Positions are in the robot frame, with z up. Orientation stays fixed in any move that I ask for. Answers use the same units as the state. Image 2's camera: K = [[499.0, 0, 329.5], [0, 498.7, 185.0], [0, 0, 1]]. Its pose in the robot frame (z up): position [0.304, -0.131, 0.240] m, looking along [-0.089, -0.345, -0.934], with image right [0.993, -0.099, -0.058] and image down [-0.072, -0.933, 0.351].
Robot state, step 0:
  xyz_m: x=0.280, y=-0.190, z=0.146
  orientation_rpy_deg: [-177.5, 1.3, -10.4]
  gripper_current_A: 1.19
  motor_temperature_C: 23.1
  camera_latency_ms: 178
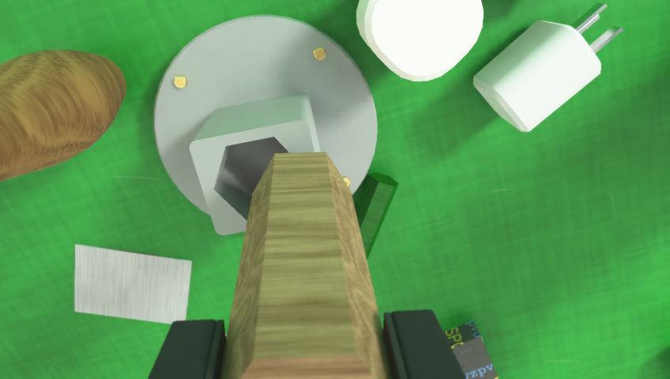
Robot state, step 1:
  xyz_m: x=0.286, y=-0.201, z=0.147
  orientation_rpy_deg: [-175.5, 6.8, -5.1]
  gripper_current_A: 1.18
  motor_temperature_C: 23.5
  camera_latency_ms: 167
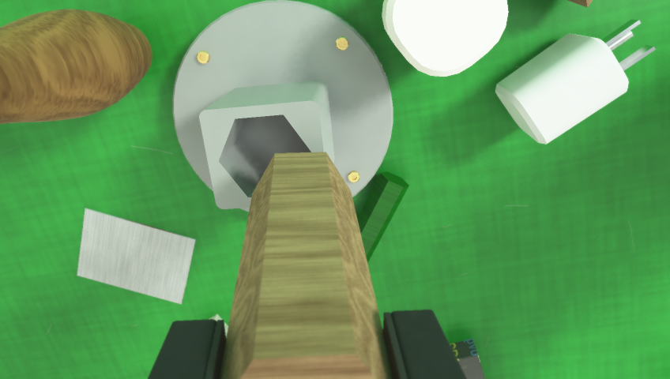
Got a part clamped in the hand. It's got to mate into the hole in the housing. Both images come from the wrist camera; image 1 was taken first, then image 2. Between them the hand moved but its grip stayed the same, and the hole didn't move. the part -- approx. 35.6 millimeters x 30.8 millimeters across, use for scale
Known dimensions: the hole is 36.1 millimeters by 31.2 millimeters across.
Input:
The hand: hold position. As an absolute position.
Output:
x=0.286, y=-0.201, z=0.147
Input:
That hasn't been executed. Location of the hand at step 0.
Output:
x=0.280, y=-0.190, z=0.146
